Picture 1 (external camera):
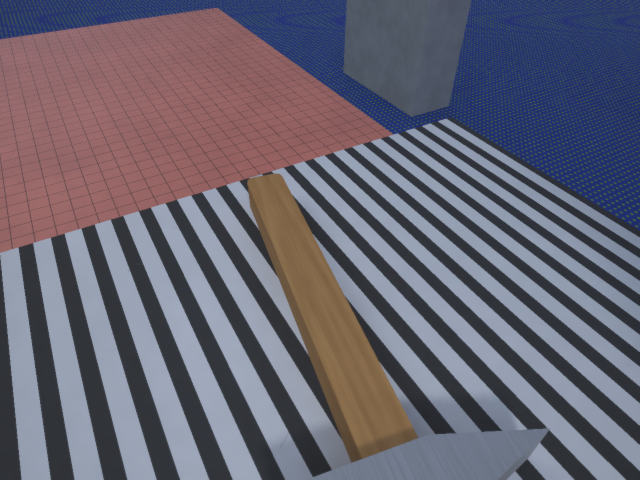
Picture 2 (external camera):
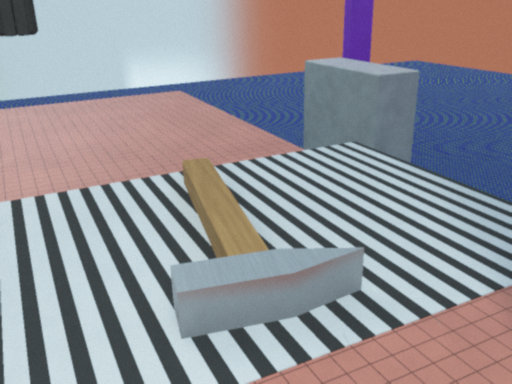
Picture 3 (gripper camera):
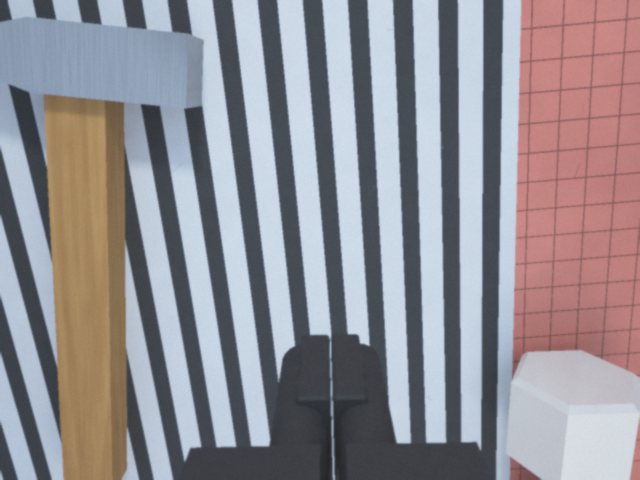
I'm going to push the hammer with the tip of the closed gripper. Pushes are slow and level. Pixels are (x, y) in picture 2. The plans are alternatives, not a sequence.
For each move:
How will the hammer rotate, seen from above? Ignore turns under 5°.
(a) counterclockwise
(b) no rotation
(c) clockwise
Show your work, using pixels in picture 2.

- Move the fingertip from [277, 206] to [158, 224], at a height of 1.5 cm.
Center of mass: [249, 276]
Looking along the push, its line passes 9.8 cm right of the center of mass.
Pushing on the right turns it counterclockwise.
Answer: a

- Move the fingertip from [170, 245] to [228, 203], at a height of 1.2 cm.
Center of mass: [249, 276]
Looking along the push, its line passes 7.3 cm left of the center of mass.
Pushing on the left turns it clockwise.
Answer: c

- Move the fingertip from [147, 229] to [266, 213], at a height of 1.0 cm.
Center of mass: [249, 276]
Looking along the push, its line passes 9.9 cm left of the center of mass.
Pushing on the left turns it clockwise.
Answer: c
